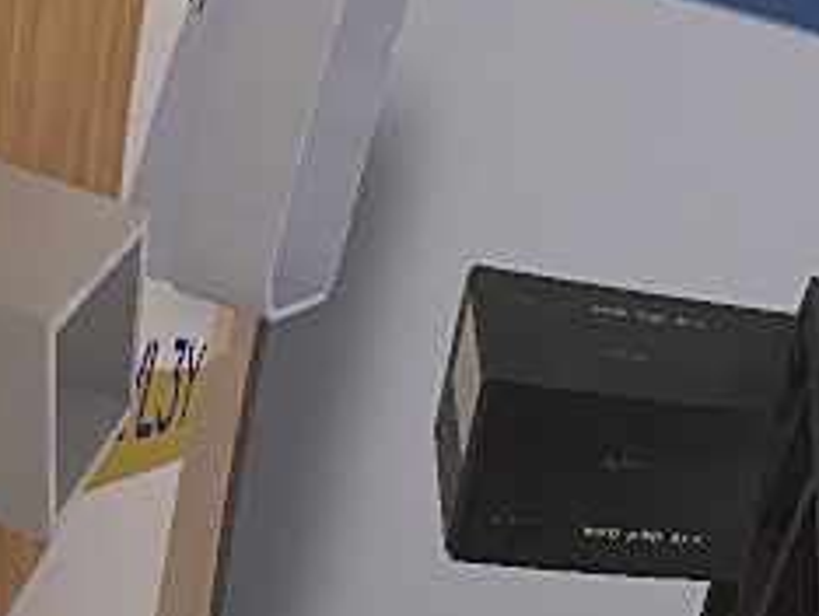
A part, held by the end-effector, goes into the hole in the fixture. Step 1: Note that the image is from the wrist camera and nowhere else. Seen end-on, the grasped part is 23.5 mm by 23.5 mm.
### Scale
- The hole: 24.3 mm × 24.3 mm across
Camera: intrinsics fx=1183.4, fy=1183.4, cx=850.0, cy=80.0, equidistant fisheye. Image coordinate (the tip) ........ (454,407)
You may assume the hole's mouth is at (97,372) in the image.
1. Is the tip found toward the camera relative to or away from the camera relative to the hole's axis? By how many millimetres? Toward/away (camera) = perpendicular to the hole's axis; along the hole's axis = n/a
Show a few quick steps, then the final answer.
Tip at (454,407), hole at (97,372)
Gap along the axis ≈ 41.4 mm
Pushed straight in, it lands at (100,304)
Its miss has a component of 13.7 px toward the camera
Scale that way ≈ 2.69 px/mm
Offset = 13.7 / 2.69 = 5.1 mm
Answer: Toward, 5.1 mm

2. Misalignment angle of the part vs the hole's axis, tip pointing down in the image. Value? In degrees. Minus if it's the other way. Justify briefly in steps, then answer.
Tip at (454,407)
30 mm back along its center line: (713,438)
If it were straight, that would be at (721,467)
The difference has a component of 28.5 px up in the image
At about 8.7 px/mm, that's 28.5 / 8.7 = 3.3 mm
Its back end leans asin(3.3 / 30) = 6° that way, so its tip points down in the image
Answer: 6

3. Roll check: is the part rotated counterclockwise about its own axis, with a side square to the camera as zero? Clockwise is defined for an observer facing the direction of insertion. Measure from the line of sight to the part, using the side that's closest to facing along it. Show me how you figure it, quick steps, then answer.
Across its tip, its midline runs from (438,486) to (473,322)
Square to the camera, that would run from (444,507) to (466,308)
So it's rolled about 34° counterclockwise
Answer: Yes

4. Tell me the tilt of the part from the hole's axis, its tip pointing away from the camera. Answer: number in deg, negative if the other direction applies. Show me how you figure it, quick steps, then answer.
If it were straight, the part would be seen about 89° from end-on
It's seen about 98° from end-on
Its back end leans 98 - 89 = 9° away from the camera, so its tip points toward the camera
Answer: -9
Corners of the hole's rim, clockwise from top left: (142,235), (130,404), (56,517), (56,331)
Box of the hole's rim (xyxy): [56, 235, 142, 517]
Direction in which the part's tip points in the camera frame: [-0.89, -0.20, -0.42]
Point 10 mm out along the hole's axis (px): (176,398)
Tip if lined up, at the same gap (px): (441,473)
